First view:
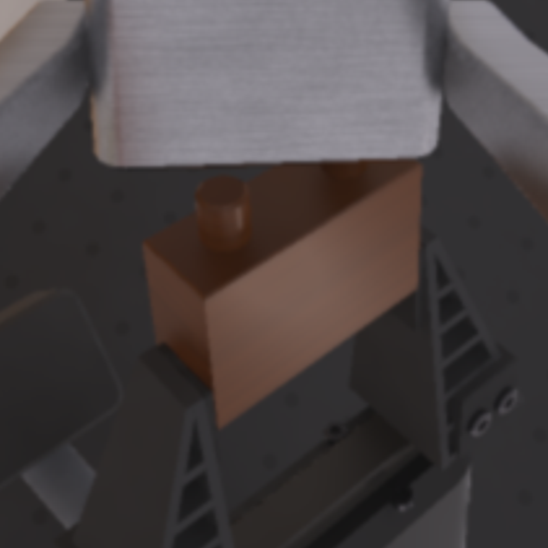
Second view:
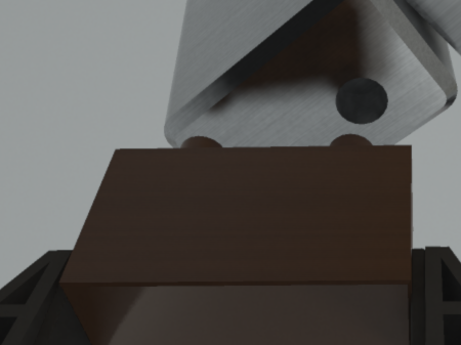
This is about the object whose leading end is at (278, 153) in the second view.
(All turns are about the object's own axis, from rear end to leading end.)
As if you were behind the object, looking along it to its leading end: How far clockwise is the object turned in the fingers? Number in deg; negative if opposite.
0
